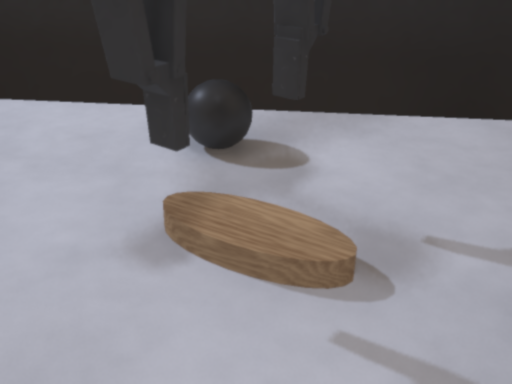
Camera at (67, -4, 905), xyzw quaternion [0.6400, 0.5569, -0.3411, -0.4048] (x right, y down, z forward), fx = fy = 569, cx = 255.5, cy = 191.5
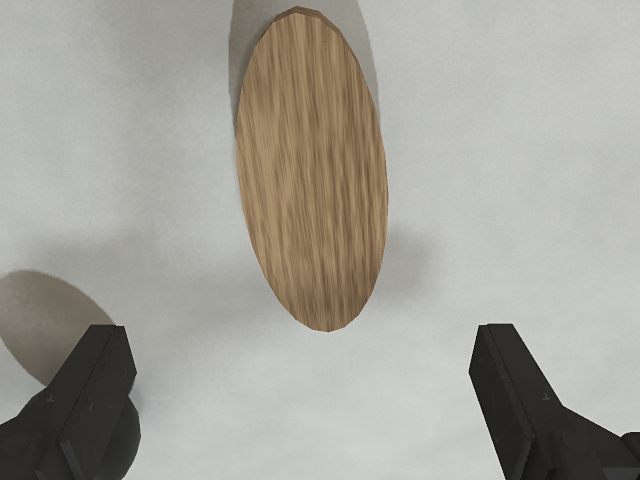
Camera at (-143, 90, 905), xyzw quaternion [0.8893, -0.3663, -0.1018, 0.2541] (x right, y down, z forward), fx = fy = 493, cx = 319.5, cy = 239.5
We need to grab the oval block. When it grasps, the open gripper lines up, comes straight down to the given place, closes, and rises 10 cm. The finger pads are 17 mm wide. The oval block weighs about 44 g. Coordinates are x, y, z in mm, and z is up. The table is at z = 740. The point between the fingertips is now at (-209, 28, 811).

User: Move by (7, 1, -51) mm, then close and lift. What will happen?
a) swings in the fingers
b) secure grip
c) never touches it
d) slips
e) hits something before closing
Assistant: c
